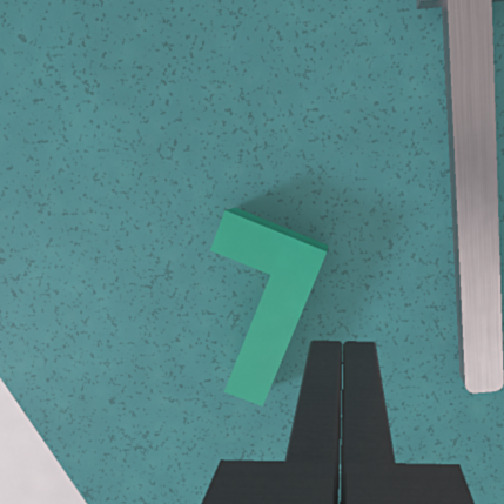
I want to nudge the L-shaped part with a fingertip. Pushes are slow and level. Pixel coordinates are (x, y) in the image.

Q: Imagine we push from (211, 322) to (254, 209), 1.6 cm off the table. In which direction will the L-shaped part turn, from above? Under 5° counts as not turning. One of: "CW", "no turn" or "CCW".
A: CW
